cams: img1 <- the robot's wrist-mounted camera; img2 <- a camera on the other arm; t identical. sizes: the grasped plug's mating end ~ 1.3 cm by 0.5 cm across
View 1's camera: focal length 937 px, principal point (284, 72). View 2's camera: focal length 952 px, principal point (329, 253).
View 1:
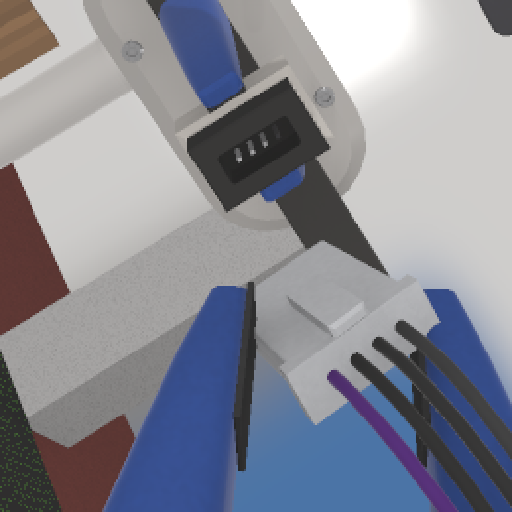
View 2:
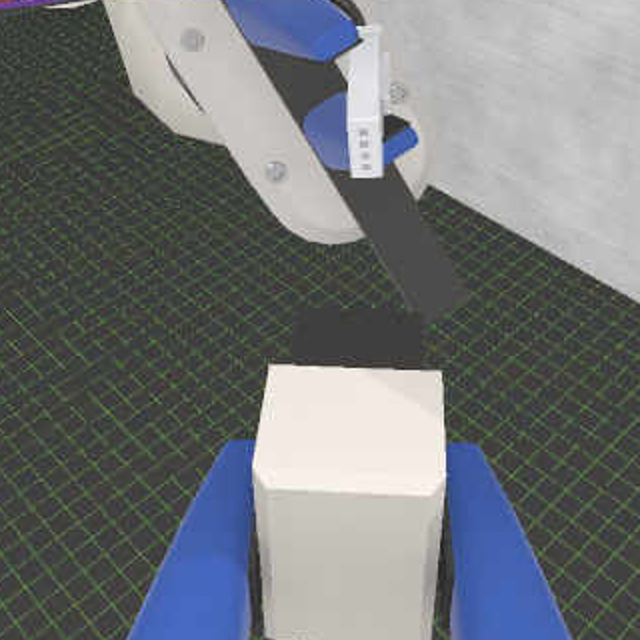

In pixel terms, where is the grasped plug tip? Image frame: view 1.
(285, 290)
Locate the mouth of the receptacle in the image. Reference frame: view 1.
(259, 150)
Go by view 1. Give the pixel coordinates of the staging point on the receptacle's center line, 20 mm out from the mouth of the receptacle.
(269, 183)
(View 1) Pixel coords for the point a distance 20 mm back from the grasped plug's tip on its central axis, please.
(361, 347)
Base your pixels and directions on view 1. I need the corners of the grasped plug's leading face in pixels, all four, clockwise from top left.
(224, 305), (322, 238), (342, 275), (246, 343)
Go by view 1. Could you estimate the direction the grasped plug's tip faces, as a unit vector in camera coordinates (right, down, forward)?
[-0.34, -0.04, 0.94]
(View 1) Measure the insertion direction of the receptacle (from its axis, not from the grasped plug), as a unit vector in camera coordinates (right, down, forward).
[-0.10, -0.16, 0.98]
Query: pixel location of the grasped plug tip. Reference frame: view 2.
(365, 150)
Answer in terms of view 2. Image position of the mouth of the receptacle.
(358, 382)
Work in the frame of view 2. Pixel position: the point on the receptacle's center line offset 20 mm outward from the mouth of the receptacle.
(365, 270)
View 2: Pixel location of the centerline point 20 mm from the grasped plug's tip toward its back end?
(366, 65)
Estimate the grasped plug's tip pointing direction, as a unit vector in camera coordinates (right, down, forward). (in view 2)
[-0.03, 0.78, -0.63]
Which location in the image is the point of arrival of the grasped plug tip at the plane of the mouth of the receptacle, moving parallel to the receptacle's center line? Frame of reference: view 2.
(346, 397)
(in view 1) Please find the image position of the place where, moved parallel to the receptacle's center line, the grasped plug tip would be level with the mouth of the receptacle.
(251, 163)
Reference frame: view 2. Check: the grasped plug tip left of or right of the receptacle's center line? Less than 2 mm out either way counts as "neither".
neither
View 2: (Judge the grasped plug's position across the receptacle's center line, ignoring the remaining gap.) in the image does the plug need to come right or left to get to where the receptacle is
right
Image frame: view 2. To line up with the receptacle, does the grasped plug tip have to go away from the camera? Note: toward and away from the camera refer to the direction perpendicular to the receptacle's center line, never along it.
no
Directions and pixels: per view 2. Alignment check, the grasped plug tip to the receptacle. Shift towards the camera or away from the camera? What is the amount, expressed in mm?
towards, 2.3 mm
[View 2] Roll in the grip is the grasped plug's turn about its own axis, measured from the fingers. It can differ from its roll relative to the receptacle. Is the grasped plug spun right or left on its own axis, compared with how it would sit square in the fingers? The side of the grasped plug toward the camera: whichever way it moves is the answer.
right
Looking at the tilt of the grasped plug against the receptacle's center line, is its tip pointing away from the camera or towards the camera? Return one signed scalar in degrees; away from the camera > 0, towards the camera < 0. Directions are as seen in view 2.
15.6
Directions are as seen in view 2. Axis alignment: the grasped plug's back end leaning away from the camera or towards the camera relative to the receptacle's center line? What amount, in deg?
towards, 15.6°
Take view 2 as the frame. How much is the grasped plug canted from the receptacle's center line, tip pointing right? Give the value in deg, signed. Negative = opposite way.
2.2
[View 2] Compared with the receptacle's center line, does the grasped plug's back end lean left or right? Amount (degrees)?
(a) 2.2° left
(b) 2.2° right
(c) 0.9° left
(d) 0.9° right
a
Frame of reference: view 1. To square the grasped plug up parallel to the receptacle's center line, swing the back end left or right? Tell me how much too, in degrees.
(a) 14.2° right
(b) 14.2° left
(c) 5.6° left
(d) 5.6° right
b
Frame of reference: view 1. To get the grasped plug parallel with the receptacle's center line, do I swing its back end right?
no
